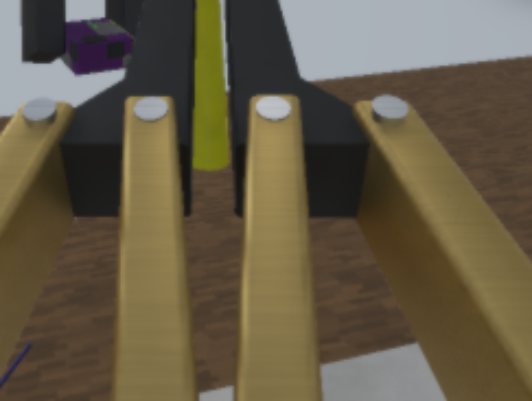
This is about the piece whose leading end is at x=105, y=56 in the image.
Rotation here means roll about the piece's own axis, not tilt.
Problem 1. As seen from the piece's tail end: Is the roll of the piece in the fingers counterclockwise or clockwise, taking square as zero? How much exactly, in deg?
Clockwise, 11 degrees
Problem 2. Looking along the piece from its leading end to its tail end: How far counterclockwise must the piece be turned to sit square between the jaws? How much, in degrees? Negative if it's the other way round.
-11
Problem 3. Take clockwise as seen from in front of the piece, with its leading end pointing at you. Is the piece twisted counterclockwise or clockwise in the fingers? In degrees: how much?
Counterclockwise, 11 degrees
